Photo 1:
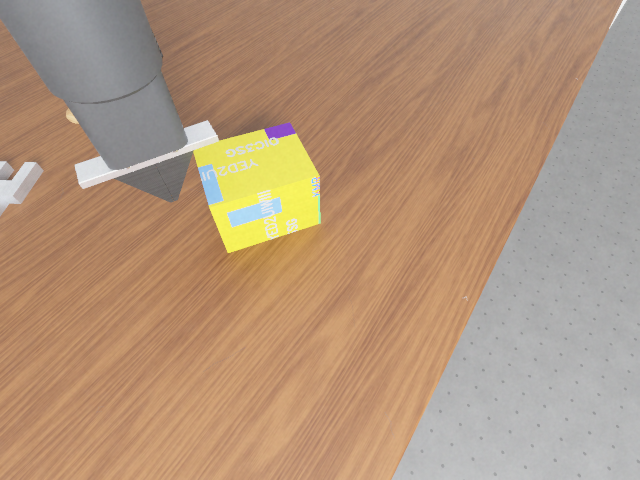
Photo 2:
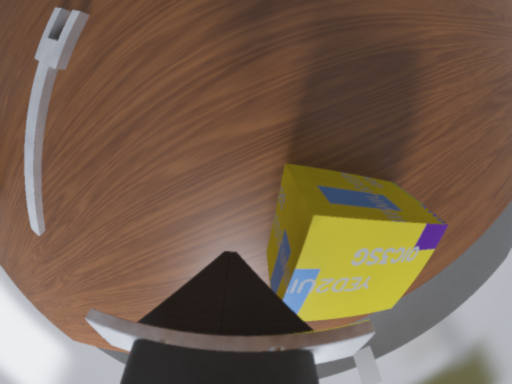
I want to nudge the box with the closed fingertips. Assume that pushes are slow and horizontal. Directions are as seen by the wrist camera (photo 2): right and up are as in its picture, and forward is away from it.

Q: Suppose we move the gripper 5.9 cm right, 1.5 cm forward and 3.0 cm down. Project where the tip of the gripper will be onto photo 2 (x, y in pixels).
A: [328, 288]

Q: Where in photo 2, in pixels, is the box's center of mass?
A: [348, 244]

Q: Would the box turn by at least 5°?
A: Yes.
